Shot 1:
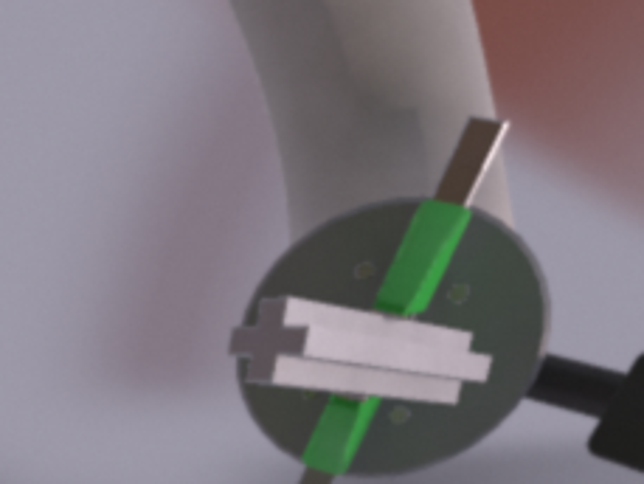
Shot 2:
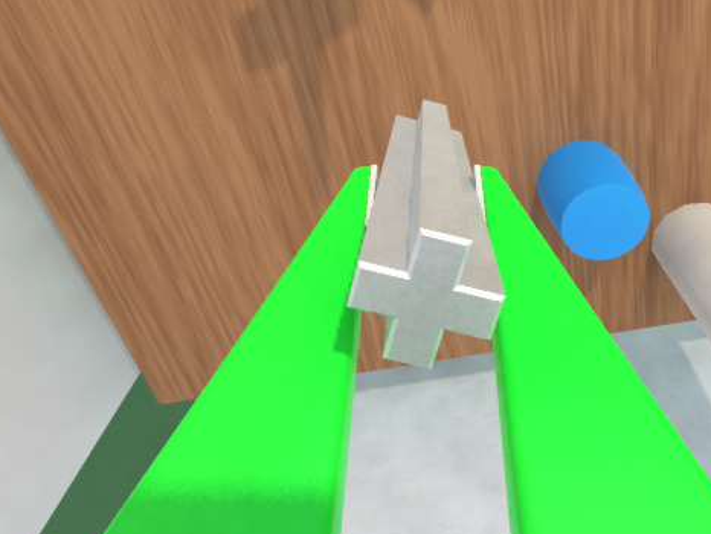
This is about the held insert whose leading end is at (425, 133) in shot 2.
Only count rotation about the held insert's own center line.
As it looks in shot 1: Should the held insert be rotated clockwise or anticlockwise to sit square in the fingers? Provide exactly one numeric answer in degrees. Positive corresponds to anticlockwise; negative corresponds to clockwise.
-15

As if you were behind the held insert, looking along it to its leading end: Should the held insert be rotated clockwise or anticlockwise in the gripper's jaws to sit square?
Anticlockwise
